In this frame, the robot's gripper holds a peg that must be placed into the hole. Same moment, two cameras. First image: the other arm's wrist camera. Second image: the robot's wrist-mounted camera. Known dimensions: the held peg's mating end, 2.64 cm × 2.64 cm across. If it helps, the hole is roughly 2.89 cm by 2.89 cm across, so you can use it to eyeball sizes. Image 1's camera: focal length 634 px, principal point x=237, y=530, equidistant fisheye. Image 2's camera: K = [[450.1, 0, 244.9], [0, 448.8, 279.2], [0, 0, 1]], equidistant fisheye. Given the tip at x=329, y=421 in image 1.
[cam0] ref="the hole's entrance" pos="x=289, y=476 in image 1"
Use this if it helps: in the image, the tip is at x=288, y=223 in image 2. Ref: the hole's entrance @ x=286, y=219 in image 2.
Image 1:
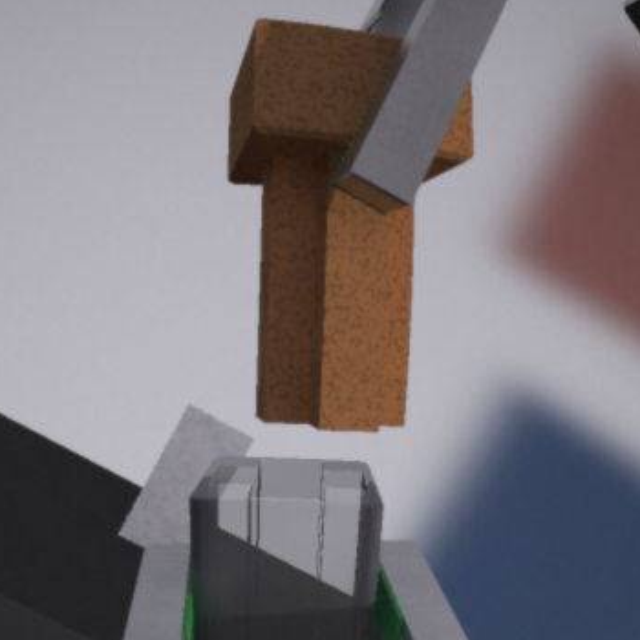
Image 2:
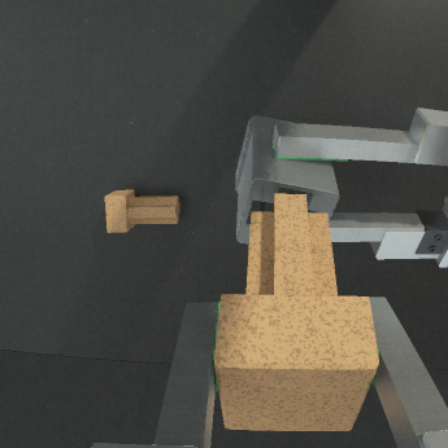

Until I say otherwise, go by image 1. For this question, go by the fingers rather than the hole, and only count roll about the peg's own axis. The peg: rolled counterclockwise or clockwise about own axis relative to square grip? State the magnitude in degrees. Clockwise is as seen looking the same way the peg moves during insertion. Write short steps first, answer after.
Across its tip, its midline runs from x=259, y=419 to x=394, y=423
Square in the fingers, that would run from x=259, y=419 to x=394, y=423
So it's rolled about 0°
So: 0°
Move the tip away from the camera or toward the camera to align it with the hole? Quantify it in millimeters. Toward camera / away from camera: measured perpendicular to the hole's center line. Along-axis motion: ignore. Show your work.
Image 1: tip at x=329, y=421, hole at x=289, y=476
Image 2: tip at x=288, y=223, hole at x=286, y=219
Let g be the gap along the axis, d the offset away from image 1's camera, and s the offset to the right in image 1
s ≈ 7.2 mm
In image 1 it looks 10.8 mm out along the axis: 0.97 g + 0.25 d - 0.01 s = 10.8
In image 2 it looks 0.8 mm across the axis (right is positive): -0.95 d + 0.33 s = 0.8
Solving: g = 10.8 mm, d = 1.7 mm
So: Toward, 1.7 mm
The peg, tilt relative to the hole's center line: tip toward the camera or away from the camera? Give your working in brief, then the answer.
If it were straight, the peg would be seen about 81° from end-on
It's seen about 83° from end-on
Its back end leans 83 - 81 = 2° away from the camera, so its tip points toward the camera
So: Toward
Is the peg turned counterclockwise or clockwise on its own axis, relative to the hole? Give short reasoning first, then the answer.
Across its tip, its midline runs from x=259, y=419 to x=394, y=423
Matched to the hole, that would run from x=259, y=417 to x=398, y=425
So it's rolled about 13° counterclockwise
So: Counterclockwise
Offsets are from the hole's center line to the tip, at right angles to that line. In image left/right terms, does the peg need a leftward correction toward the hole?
Yes
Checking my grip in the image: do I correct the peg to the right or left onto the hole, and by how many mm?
Left, 7.2 mm
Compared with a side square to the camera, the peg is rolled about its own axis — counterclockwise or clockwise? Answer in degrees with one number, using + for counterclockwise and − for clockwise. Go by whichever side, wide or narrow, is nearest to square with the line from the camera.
16
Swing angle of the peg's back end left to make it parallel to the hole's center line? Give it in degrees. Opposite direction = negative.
1
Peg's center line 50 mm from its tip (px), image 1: x=337, y=159
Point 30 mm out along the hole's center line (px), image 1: x=293, y=317
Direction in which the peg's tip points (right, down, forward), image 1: [-0.03, 0.95, 0.30]
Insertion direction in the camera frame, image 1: [-0.01, 0.94, 0.33]
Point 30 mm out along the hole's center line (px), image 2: x=290, y=278
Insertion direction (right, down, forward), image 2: [0.01, -0.75, 0.66]
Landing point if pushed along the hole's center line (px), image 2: x=287, y=204
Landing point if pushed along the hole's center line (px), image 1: x=326, y=476
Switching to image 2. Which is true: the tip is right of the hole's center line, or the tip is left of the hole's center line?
Right
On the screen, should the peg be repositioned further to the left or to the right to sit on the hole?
It should be repositioned further to the left.
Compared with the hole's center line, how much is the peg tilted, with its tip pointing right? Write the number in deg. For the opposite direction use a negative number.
2
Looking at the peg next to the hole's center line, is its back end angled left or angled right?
Left
